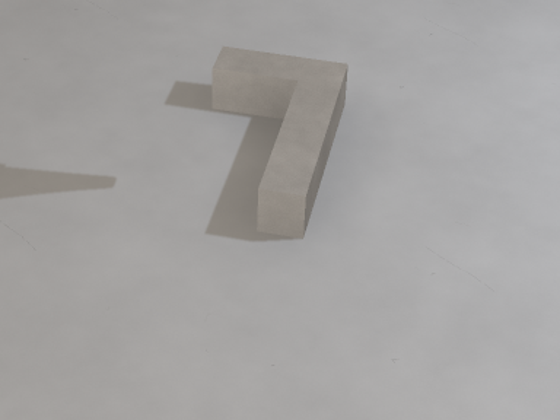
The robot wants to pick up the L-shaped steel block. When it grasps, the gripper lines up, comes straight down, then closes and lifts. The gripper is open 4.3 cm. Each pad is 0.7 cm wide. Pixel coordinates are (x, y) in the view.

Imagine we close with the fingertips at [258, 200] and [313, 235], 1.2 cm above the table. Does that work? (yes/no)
no
